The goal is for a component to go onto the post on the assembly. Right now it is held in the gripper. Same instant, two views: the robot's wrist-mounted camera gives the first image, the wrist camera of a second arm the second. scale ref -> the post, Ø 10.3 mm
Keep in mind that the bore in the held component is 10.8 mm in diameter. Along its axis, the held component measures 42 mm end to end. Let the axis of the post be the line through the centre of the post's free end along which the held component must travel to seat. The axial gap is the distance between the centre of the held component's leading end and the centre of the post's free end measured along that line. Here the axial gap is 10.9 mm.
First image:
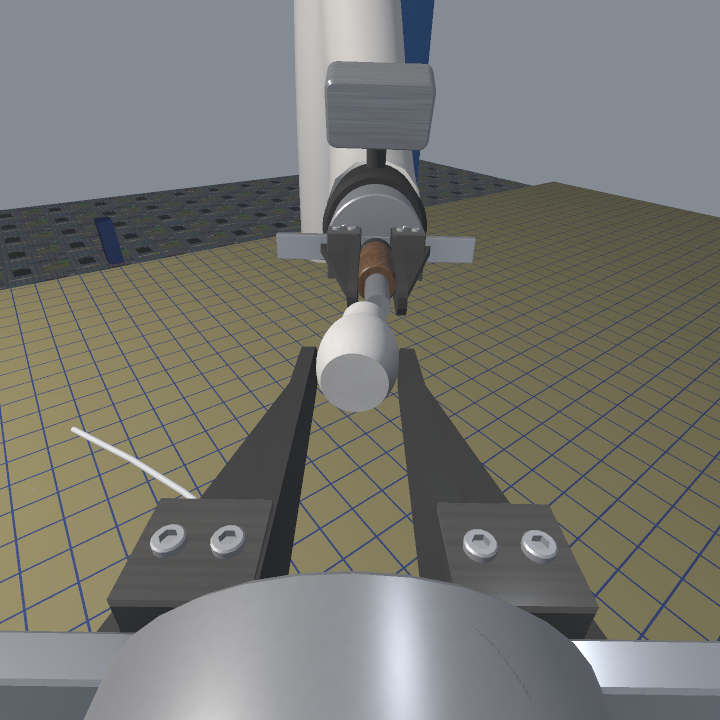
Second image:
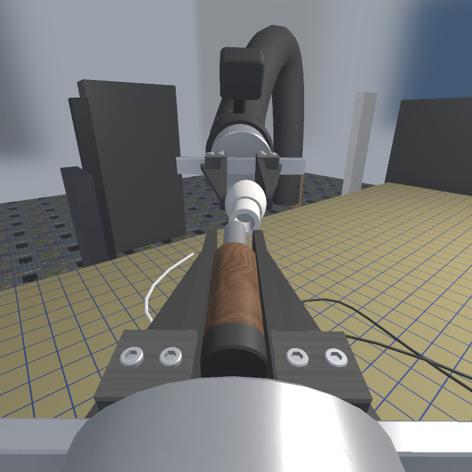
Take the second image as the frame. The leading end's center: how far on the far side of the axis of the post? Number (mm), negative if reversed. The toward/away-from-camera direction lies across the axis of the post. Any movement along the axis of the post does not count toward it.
+2

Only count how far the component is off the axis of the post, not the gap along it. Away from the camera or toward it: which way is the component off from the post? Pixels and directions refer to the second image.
away

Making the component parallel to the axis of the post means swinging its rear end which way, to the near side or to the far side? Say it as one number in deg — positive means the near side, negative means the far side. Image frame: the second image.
+0.1

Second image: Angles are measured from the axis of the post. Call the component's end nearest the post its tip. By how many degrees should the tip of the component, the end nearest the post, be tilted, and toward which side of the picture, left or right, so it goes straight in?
3.0° to the right

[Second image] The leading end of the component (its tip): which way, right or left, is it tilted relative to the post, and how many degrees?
Left, 3.0°

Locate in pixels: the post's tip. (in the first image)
x=377, y=307

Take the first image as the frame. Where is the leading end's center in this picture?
x=364, y=322

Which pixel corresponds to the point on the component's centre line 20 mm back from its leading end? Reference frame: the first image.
x=360, y=347

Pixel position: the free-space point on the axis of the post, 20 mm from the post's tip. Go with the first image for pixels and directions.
x=378, y=329

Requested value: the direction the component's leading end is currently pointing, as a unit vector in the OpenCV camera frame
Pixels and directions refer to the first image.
[0.07, -0.48, 0.88]

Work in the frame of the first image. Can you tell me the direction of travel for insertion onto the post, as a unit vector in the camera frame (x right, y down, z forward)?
[0.02, -0.48, 0.88]

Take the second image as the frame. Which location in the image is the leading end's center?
x=244, y=223

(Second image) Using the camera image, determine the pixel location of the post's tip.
x=234, y=230

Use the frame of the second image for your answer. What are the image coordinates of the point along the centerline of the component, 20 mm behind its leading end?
x=245, y=208

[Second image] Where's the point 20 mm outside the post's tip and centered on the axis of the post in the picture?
x=235, y=213

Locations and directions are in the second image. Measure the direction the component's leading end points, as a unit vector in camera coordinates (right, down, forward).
[-0.05, 0.47, -0.88]

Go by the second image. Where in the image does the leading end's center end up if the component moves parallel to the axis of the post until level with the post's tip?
x=244, y=233

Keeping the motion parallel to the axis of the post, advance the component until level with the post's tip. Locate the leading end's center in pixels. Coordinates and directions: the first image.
x=364, y=310

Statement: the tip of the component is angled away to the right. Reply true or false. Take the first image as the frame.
true

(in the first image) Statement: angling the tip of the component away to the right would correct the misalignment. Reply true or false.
false
